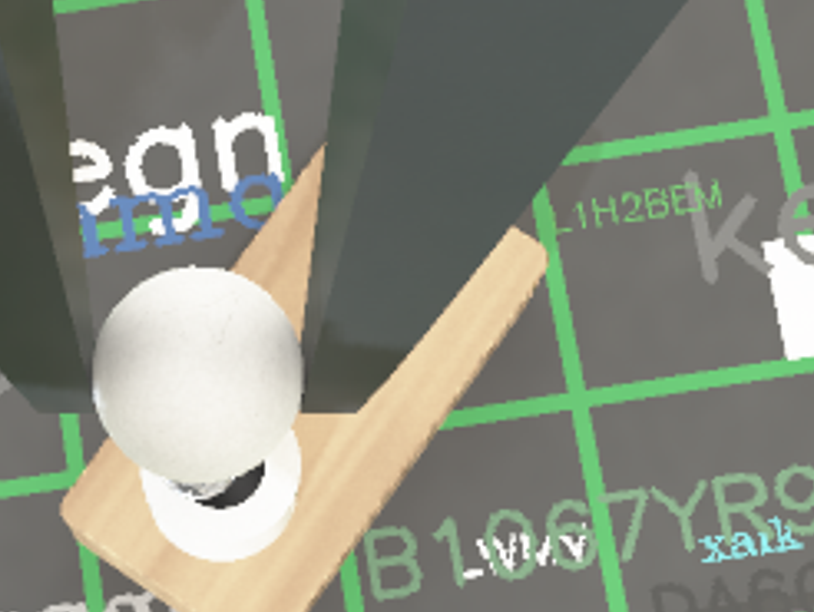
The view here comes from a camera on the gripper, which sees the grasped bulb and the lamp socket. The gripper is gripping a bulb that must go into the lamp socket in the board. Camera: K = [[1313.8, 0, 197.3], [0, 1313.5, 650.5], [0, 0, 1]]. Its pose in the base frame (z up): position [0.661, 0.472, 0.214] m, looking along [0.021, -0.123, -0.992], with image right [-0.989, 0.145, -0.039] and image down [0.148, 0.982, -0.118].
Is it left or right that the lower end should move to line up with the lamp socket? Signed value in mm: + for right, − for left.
3
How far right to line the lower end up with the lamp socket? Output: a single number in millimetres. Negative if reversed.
3
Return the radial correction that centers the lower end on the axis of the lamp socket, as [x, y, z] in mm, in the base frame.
[-3.2, 0.4, 0.0]
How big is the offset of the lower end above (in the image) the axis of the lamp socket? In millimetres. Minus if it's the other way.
0
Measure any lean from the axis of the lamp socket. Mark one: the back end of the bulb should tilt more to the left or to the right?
left
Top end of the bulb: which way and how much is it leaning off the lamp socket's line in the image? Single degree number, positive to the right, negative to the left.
2°
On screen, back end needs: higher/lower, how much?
Lower, 7°
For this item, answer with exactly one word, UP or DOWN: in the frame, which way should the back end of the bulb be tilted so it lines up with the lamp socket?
DOWN
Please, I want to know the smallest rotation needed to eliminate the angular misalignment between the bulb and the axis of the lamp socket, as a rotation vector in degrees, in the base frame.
[-7, 3, 0]
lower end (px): (197, 461)
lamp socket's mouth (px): (220, 465)
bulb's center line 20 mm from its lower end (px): (197, 402)
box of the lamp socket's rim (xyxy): [175, 421, 265, 508]
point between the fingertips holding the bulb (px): (197, 389)
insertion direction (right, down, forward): [0.04, 0.12, 0.99]
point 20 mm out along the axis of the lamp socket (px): (216, 425)
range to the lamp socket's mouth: 19.2 cm
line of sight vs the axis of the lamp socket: 15°
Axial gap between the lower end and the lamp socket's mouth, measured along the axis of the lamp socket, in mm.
Can't tell exactly when looking along the axis: probably 0 to 15 mm. A look from the side would help.
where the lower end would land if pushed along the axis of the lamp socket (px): (198, 465)
